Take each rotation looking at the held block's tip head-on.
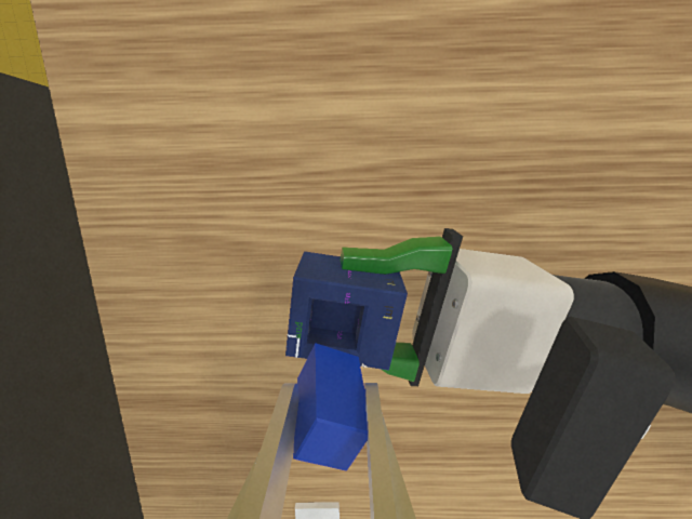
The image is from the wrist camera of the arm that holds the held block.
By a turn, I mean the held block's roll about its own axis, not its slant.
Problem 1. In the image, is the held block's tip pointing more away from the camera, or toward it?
away

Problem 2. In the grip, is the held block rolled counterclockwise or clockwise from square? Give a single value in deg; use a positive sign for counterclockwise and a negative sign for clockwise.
26

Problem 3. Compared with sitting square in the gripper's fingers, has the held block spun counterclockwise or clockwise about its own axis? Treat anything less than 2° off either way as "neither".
counterclockwise
